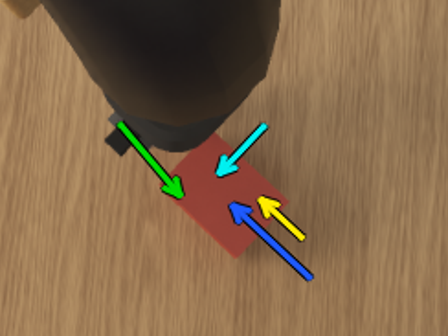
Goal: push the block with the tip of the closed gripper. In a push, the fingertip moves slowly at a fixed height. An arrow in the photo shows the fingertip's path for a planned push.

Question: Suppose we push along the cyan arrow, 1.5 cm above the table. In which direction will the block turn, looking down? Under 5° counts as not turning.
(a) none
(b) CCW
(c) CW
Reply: b
